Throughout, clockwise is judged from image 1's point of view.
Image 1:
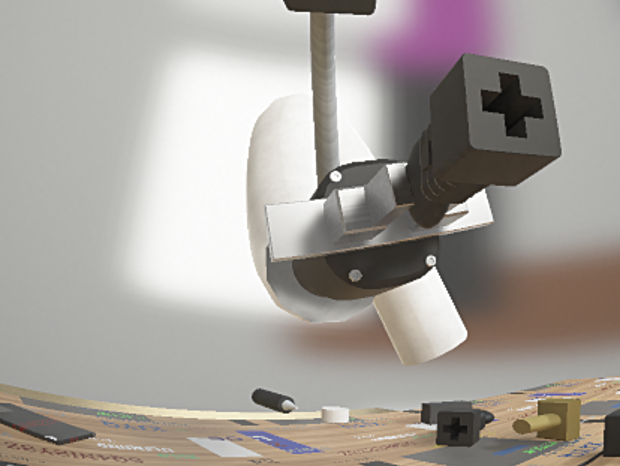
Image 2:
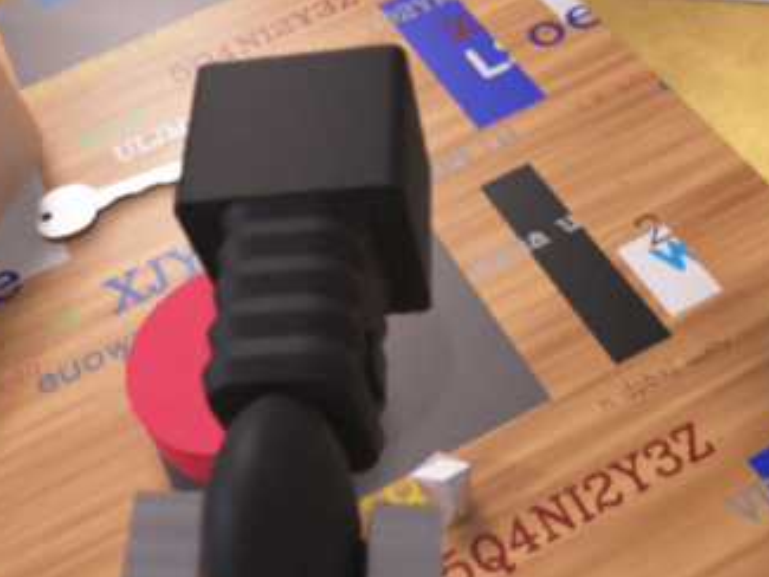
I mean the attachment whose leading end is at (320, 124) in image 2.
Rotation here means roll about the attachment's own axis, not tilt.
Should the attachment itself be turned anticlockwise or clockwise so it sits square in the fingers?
anticlockwise
